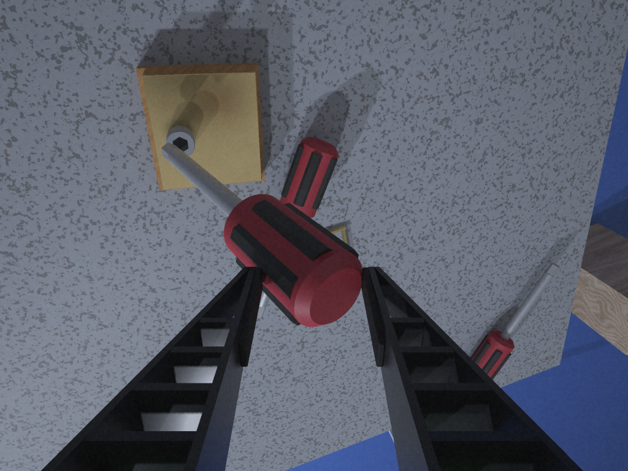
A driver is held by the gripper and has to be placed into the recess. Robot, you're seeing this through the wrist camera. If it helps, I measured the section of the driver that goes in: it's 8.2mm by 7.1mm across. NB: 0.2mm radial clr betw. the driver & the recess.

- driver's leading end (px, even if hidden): [168, 150]
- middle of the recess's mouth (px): [180, 144]
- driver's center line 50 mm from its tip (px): [211, 187]
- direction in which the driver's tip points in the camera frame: [-0.59, -0.45, 0.67]
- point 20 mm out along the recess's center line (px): [180, 156]
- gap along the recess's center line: 9 mm
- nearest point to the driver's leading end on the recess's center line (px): [180, 149]
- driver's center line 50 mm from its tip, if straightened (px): [164, 187]
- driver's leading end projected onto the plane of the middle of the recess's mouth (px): [169, 145]

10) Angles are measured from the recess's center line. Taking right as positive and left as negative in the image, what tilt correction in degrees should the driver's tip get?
21°

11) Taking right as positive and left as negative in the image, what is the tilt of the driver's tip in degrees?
-21°

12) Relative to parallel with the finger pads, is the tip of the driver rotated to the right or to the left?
left
